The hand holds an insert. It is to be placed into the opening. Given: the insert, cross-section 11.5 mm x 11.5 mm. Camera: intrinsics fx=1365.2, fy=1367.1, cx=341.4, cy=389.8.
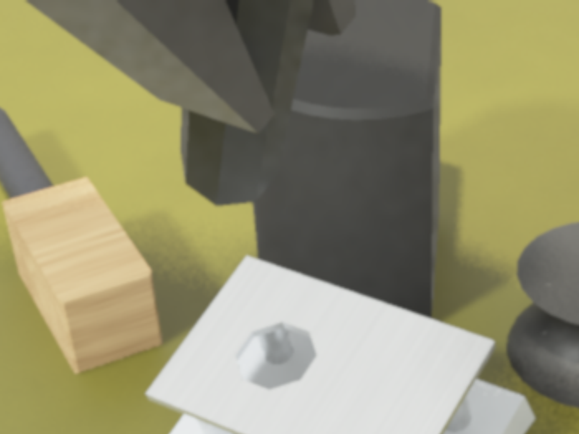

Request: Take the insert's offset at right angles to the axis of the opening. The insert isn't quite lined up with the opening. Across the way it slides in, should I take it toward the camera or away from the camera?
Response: away
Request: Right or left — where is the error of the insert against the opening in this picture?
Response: Right
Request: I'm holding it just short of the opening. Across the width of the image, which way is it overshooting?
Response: To the right.
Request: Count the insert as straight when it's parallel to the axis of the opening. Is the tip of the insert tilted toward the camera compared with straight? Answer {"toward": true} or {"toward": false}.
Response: {"toward": false}
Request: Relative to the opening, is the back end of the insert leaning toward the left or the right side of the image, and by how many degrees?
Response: Toward the right side, 10 degrees
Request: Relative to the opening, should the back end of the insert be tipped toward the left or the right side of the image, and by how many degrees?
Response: Toward the left side, 10 degrees
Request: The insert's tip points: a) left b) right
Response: a
